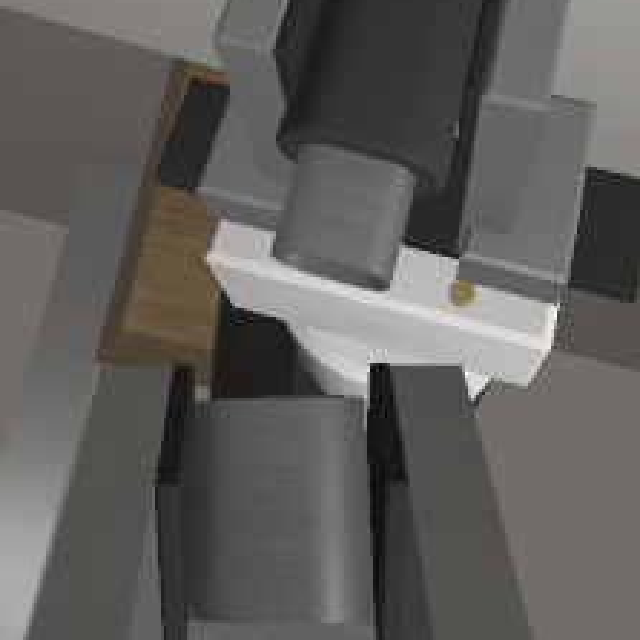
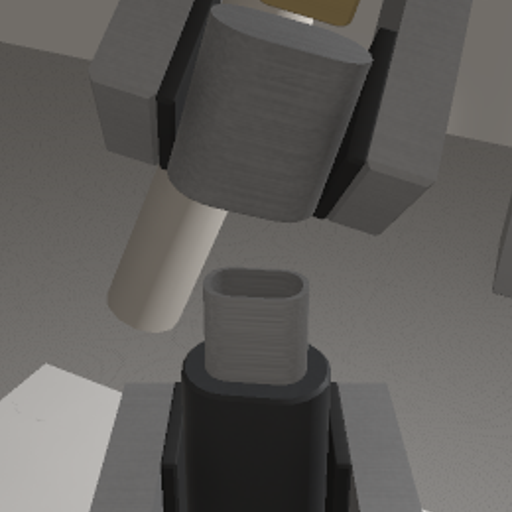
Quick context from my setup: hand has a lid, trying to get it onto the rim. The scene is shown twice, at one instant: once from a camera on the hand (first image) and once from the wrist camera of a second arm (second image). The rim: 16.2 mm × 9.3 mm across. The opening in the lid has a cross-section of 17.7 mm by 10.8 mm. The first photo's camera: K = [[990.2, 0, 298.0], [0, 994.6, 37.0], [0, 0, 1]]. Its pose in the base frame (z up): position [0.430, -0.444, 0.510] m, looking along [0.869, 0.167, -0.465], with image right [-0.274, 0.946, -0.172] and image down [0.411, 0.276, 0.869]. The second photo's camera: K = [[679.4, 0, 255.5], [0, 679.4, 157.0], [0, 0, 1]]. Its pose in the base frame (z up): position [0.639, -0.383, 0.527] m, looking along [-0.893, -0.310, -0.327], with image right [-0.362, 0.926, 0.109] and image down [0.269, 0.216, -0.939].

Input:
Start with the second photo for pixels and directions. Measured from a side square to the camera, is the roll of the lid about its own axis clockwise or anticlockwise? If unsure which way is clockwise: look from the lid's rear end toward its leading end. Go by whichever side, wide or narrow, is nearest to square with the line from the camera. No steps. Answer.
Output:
Anticlockwise
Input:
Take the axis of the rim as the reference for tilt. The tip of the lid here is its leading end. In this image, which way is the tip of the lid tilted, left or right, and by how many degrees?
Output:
Left, 17 degrees
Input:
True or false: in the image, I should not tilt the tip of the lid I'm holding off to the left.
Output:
True
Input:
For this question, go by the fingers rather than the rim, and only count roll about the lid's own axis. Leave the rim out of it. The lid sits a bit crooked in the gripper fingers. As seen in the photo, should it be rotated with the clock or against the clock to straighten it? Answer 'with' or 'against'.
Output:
with
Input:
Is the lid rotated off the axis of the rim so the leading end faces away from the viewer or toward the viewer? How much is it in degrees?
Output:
6 degrees away
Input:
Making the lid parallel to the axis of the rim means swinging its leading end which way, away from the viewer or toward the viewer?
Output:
Toward
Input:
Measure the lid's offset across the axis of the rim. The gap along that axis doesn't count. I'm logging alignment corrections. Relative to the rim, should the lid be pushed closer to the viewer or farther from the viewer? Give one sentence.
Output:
It should be pushed farther from the viewer.
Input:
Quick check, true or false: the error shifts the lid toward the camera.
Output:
True
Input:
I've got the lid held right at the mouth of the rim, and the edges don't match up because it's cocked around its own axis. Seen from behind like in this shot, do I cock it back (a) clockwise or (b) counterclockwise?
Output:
a
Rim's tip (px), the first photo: (329, 270)
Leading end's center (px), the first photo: (280, 400)
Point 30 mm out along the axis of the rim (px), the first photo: (261, 518)
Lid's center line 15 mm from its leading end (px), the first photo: (281, 534)
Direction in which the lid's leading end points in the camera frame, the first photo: [-0.02, -0.92, 0.39]
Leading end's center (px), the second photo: (241, 188)
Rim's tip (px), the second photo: (256, 283)
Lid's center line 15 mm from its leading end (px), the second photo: (273, 91)
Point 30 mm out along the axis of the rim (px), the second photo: (256, 90)
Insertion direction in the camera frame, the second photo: [0.00, 0.94, 0.33]
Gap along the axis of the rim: 16.6 mm
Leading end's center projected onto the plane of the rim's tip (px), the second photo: (242, 293)
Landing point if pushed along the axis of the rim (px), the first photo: (315, 272)
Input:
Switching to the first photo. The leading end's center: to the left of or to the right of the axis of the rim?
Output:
Left
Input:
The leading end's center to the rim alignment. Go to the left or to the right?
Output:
Right
